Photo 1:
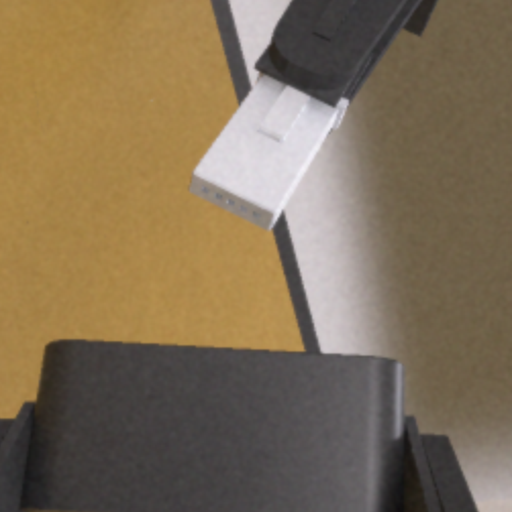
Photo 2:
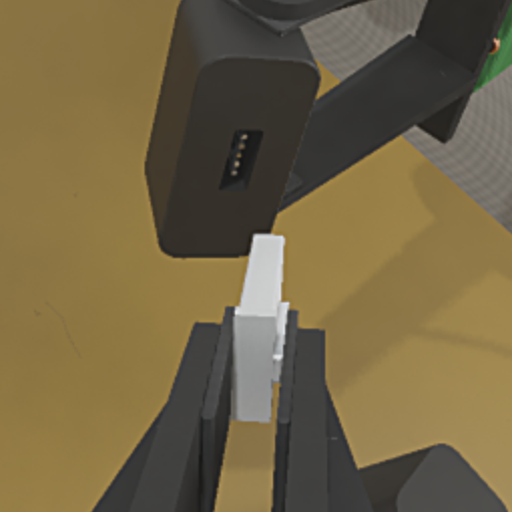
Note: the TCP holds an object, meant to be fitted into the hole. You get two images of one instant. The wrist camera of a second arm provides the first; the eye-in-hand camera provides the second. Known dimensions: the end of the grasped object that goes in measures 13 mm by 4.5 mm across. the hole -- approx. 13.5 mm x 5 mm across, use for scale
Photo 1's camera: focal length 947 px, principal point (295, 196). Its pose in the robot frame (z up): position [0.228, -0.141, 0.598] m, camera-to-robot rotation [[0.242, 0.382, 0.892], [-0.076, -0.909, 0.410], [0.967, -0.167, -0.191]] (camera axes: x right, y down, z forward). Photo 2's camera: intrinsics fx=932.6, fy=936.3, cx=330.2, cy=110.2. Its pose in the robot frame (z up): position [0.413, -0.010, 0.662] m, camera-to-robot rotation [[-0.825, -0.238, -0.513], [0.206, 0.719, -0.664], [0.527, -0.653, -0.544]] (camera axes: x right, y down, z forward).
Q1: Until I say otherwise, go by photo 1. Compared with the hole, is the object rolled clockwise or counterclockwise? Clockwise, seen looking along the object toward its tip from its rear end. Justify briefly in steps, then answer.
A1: Across its tip, its midline runs from (189, 182) to (272, 223)
Matched to the hole, that would run from (188, 186) to (273, 218)
So it's rolled about 9° counterclockwise
=> Counterclockwise

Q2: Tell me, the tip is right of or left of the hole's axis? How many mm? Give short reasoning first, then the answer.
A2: Tip at (230, 202), hole at (236, 364)
Gap along the axis ≈ 22.6 mm
Pushed straight in, it lands at (216, 363)
Its miss has a component of 19.7 px left
Scale that way ≈ 7.75 px/mm
Offset = 19.7 / 7.75 = 2.5 mm
=> Left, 2.5 mm

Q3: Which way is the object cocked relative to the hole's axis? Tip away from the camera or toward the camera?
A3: Toward

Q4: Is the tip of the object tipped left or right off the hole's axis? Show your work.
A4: Tip at (230, 202)
20 mm back along its center line: (286, 117)
If it were straight, that would be at (241, 76)
The difference has a component of 48.6 px right
At about 6.7 px/mm, that's 48.6 / 6.7 = 7.3 mm
Its rear end leans asin(7.3 / 20) = 21° that way, so its tip points left
=> Left
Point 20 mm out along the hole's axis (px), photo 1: (247, 220)
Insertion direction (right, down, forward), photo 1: [-0.05, 0.92, -0.38]
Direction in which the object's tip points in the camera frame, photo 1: [-0.38, 0.65, -0.66]
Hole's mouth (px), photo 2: (241, 161)
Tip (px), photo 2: (267, 274)
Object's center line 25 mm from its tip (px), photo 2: (253, 362)
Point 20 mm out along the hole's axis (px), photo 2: (268, 249)
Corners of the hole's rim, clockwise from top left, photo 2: (235, 129), (264, 130), (246, 191), (218, 190)
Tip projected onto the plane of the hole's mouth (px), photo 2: (236, 172)

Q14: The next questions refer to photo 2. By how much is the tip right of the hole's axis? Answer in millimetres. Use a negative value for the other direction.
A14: -1.2

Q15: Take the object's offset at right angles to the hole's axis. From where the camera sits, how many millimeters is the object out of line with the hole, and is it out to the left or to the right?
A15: 1.2 mm, to the left

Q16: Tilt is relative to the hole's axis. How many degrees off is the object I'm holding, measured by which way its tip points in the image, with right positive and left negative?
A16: 11°
